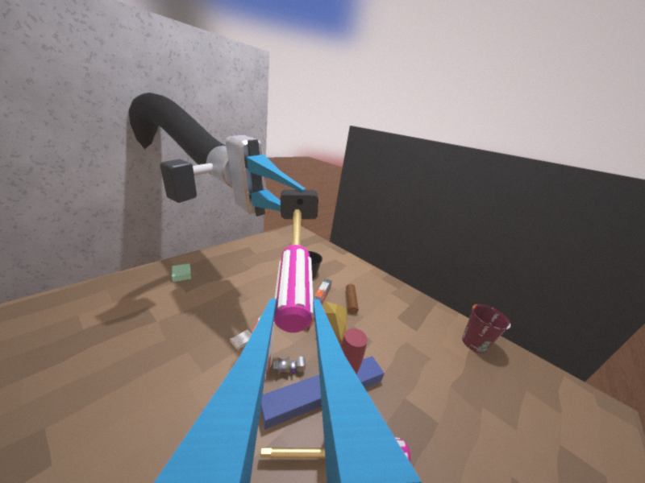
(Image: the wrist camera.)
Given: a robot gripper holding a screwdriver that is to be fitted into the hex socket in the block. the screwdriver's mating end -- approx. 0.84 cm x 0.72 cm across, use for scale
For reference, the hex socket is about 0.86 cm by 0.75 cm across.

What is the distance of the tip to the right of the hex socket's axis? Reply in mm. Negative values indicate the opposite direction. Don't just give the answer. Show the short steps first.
Tip at (297, 212), hex socket at (300, 202)
Gap along the axis ≈ 9.4 mm
Pushed straight in, it lands at (297, 208)
Its miss has a component of 2.4 px left
Scale that way ≈ 0.87 px/mm
Offset = 2.4 / 0.87 = 2.8 mm
So: -2.8

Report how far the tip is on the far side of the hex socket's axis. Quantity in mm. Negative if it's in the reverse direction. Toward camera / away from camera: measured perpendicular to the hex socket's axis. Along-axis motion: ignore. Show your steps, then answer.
Tip at (297, 212), hex socket at (300, 202)
Gap along the axis ≈ 9.4 mm
Pushed straight in, it lands at (297, 208)
Its miss has a component of 6.9 px to the far side
Scale that way ≈ 0.8 px/mm
Offset = 6.9 / 0.8 = 8.6 mm
So: 8.6

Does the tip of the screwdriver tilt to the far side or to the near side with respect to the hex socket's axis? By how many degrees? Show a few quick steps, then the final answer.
If it were straight, the screwdriver would be seen about 26° from end-on
It's seen about 26° from end-on
Its rear end leans 26 - 26 = 0°
So: 0°

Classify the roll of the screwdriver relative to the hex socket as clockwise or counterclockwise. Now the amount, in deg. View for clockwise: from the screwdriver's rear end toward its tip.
Can't tell exactly from this view: somewhere between 30° clockwise and 4° counterclockwise. I'd look again from closer, or from another side.
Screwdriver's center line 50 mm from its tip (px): (296, 235)
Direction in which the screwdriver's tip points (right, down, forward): [-0.07, -0.54, 0.84]
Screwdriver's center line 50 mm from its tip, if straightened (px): (296, 235)
